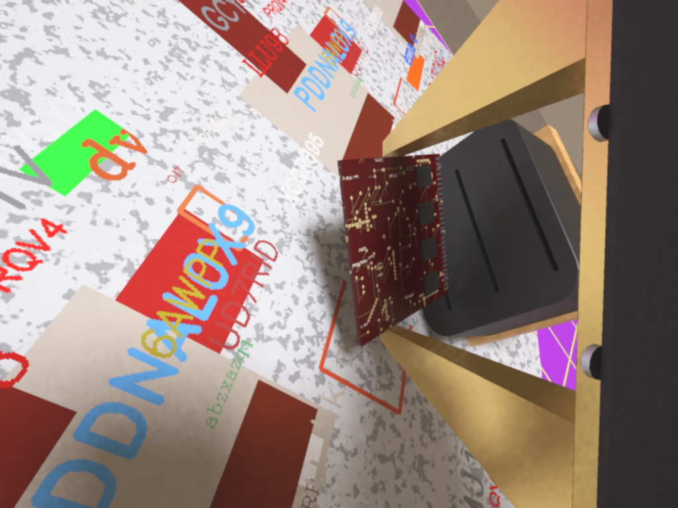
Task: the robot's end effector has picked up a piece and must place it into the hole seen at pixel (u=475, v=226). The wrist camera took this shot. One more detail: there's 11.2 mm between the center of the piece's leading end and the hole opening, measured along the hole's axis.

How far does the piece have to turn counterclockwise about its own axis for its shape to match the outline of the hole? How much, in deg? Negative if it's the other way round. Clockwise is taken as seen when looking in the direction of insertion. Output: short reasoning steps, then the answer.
Across its leading end, its midline runs from (438, 155) to (447, 289)
Matched to the hole, that would run from (411, 166) to (475, 285)
So it's rolled about 27° clockwise
Answer: 27
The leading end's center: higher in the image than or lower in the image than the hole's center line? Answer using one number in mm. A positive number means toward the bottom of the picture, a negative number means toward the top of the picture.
3.0
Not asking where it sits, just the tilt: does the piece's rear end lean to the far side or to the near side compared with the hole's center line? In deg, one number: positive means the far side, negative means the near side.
-15
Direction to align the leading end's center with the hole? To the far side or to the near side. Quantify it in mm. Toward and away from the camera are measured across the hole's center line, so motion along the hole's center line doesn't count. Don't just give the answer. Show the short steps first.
Leading end at (442, 224), hole at (475, 226)
Gap along the axis ≈ 11.2 mm
Pushed straight in, it lands at (458, 229)
Its miss has a component of 15.2 px to the far side
Scale that way ≈ 2.0 px/mm
Offset = 15.2 / 2.0 = 7.6 mm
Answer: Near side, 7.6 mm
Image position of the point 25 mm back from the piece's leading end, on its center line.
(411, 235)
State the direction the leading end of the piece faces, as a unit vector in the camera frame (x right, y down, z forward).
[0.66, -0.22, 0.72]
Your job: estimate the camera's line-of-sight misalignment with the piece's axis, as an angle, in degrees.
28°
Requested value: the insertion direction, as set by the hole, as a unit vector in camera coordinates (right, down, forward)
[0.78, 0.13, 0.62]
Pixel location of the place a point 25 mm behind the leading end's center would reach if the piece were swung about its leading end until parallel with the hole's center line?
(402, 213)
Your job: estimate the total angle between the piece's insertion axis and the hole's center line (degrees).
22°
